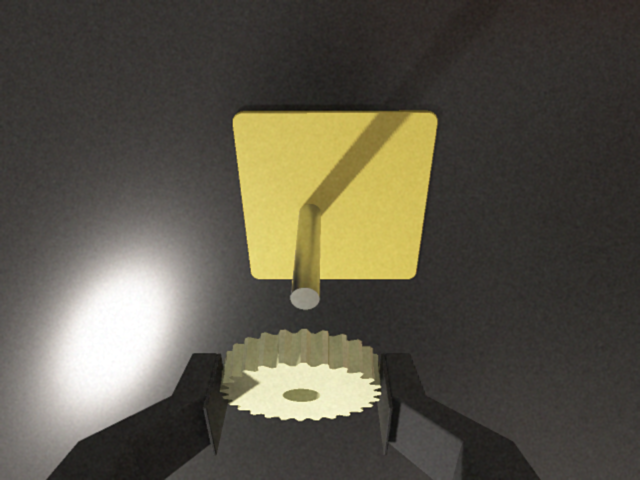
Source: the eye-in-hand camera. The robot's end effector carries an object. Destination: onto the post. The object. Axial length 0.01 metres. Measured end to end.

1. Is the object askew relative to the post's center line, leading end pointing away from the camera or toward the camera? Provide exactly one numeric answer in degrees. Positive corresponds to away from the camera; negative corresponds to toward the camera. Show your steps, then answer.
Leading end at (302, 364)
10 mm back along its center line: (301, 395)
If it were straight, that would be at (300, 391)
The difference has a component of 5.8 px away from the camera
At about 2.02 px/mm, that's 5.8 / 2.02 = 2.9 mm
Its back end leans asin(2.9 / 10) = 17° that way, so its leading end points toward the camera
So: -17
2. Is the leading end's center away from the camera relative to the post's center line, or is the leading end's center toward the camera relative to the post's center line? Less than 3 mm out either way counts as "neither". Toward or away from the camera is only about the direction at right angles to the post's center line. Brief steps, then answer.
Leading end at (302, 364), post at (304, 298)
Gap along the axis ≈ 27.4 mm
Pushed straight on, it lands at (305, 306)
Its miss has a component of 7.7 px away from the camera
Scale that way ≈ 1.98 px/mm
Offset = 7.7 / 1.98 = 3.9 mm
So: Away
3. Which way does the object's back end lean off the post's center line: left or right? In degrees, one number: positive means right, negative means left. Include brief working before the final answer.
Leading end at (302, 364)
10 mm back along its center line: (301, 395)
If it were straight, that would be at (300, 391)
The difference has a component of 0.9 px right
At about 3.23 px/mm, that's 0.9 / 3.23 = 0.3 mm
Its back end leans asin(0.3 / 10) = 2° that way, so its leading end points left
So: 2
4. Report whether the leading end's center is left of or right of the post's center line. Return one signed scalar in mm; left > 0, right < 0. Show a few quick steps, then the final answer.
Leading end at (302, 364), post at (304, 298)
Gap along the axis ≈ 27.4 mm
Pushed straight on, it lands at (305, 306)
Its miss has a component of 1.1 px right
Scale that way ≈ 2.68 px/mm
Offset = 1.1 / 2.68 = 0.4 mm
So: -0.4
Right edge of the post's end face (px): (319, 299)
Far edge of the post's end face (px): (304, 309)
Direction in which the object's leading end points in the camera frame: [0.00, -0.78, 0.63]
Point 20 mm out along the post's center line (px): (302, 339)
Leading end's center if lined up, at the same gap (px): (301, 356)
